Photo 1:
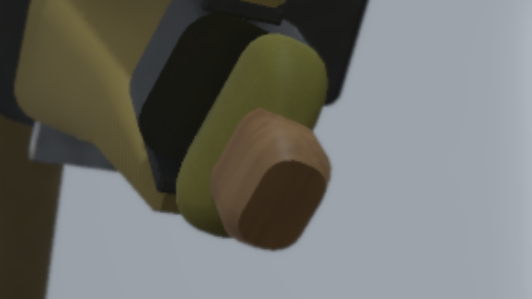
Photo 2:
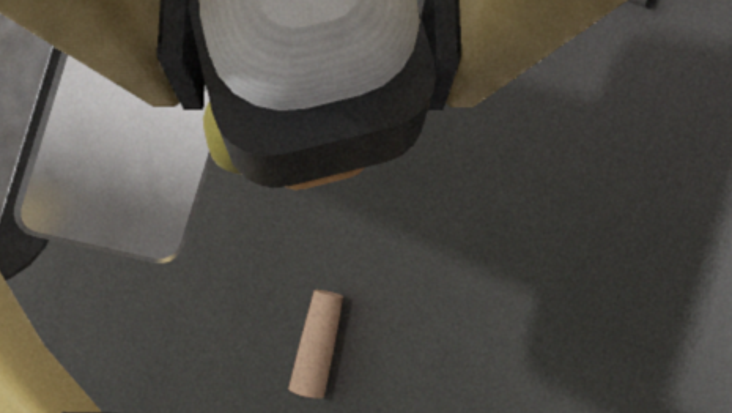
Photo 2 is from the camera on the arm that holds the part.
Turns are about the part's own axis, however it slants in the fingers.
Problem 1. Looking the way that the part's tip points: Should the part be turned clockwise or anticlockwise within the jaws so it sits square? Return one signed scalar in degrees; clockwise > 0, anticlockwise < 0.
14
